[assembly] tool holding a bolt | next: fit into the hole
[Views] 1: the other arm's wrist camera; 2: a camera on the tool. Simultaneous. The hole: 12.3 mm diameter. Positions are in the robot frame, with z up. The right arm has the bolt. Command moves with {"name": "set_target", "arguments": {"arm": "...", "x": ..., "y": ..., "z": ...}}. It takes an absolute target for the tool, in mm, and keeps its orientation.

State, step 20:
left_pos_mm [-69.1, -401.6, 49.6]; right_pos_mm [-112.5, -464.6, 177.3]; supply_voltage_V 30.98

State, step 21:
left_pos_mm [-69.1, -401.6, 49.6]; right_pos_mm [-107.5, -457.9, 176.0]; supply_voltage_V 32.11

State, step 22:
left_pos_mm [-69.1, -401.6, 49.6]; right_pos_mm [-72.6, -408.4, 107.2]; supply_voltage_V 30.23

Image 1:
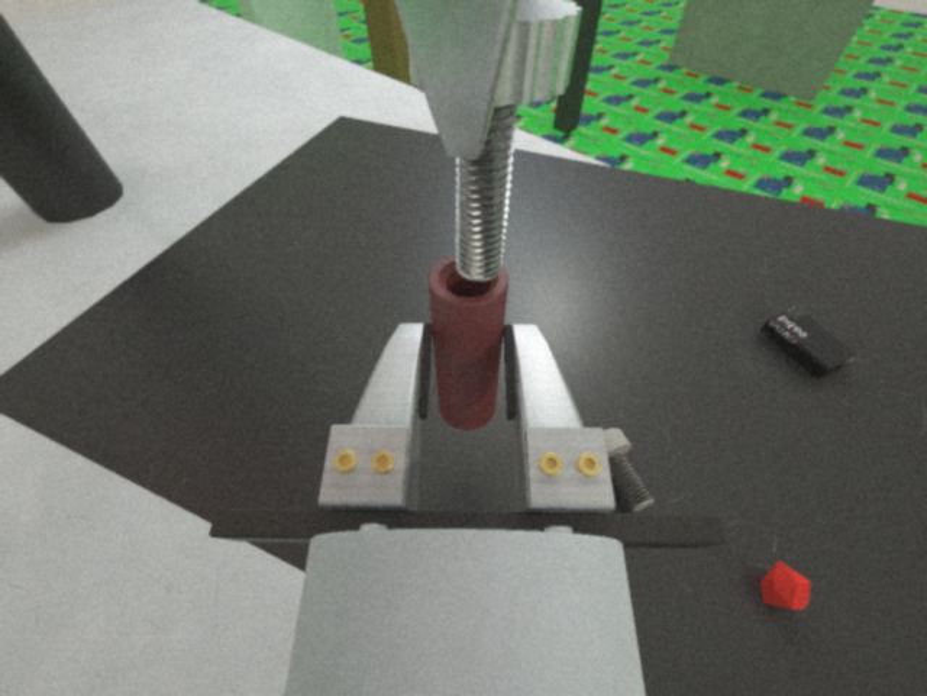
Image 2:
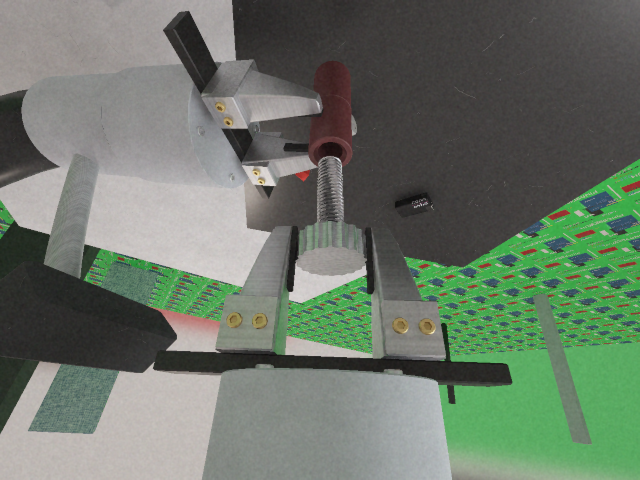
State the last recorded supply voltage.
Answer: 30.23 V

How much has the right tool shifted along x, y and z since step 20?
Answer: [39.9, 56.2, -70.1]

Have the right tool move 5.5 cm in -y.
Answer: {"name": "set_target", "arguments": {"arm": "right", "x": -72.6, "y": -463.4, "z": 107.2}}
